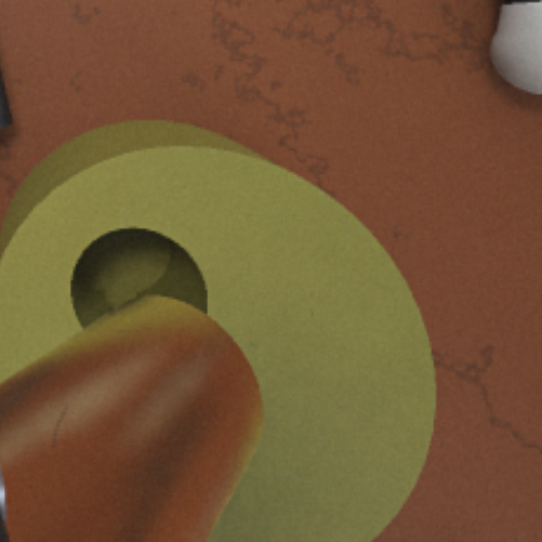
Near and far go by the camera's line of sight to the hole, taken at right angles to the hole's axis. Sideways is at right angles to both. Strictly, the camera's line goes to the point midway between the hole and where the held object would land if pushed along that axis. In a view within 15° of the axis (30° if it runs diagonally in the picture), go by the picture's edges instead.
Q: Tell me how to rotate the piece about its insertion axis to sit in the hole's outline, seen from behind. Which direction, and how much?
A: Counterclockwise, 6 degrees
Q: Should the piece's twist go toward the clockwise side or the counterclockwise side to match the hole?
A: counterclockwise
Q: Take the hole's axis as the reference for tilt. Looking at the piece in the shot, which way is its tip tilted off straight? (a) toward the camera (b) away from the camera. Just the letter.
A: b
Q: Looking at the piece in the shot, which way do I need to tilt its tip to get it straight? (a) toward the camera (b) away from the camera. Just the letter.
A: a
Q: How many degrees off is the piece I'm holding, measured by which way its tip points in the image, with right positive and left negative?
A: 25°
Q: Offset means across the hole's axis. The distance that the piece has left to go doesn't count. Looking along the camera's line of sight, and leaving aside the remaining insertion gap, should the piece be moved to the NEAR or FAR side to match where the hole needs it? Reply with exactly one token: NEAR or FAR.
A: NEAR
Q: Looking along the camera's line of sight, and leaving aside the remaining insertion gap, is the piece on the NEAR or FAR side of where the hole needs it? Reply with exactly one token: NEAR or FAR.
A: FAR
